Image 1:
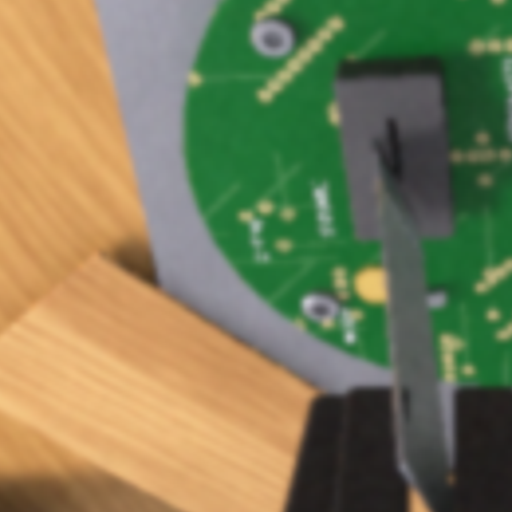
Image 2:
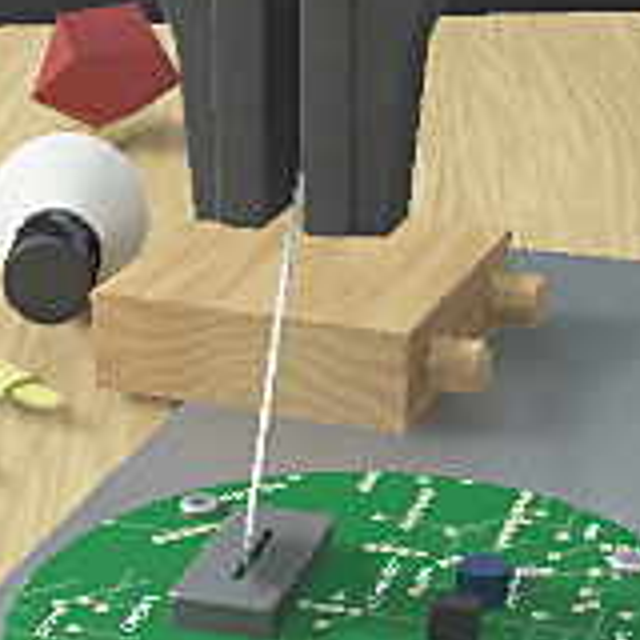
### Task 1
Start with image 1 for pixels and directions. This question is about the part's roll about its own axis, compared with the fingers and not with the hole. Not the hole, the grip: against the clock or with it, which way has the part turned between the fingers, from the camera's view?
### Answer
against
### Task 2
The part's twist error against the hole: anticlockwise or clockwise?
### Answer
The twist error is anticlockwise.
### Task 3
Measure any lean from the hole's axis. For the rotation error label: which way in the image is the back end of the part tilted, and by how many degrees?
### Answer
Right, 6°
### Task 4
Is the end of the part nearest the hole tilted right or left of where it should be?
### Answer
left
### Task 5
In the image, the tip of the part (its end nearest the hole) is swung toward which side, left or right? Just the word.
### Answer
left
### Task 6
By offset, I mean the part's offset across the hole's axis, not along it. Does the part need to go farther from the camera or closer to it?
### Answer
Closer to the camera, by 2.3 mm.
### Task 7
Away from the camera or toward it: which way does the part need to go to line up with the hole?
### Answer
toward
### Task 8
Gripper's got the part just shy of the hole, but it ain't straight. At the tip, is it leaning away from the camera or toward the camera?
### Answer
Away
